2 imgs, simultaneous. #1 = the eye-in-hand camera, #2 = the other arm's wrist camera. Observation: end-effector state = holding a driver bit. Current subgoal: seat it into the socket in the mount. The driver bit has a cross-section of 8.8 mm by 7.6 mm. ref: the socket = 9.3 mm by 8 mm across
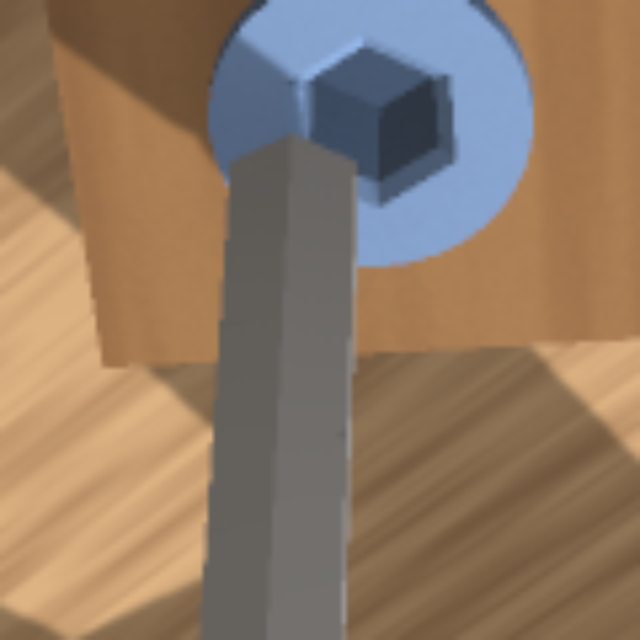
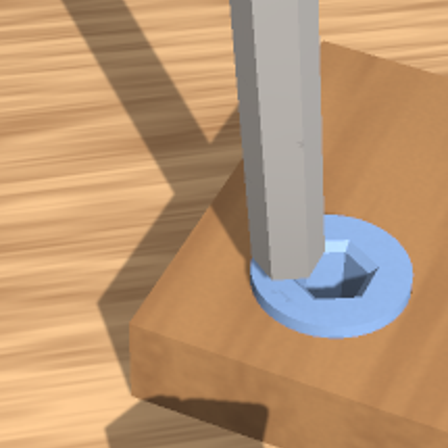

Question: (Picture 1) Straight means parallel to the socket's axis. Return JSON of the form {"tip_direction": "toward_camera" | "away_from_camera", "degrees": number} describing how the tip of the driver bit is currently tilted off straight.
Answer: {"tip_direction": "toward_camera", "degrees": 11}
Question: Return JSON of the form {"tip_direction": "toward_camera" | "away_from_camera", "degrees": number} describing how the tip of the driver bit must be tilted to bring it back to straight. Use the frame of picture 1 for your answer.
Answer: {"tip_direction": "away_from_camera", "degrees": 11}
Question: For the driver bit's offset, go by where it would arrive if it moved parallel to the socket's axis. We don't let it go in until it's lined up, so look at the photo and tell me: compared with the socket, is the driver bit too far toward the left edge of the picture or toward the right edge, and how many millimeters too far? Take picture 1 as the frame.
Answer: Toward the left edge, 4.4 mm
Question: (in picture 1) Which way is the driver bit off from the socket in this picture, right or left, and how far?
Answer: Left, 4.4 mm
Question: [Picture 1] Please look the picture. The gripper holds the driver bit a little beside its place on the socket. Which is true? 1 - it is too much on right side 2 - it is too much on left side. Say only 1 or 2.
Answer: 2
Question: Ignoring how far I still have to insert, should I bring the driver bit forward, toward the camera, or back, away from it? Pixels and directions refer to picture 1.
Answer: I should bring it forward.
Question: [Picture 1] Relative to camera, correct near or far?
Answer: Near
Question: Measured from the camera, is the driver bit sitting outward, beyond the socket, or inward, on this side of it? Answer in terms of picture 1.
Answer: Outward
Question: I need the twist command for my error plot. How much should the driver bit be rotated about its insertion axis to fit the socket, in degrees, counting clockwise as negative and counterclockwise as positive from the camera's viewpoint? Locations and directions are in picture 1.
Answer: 4°
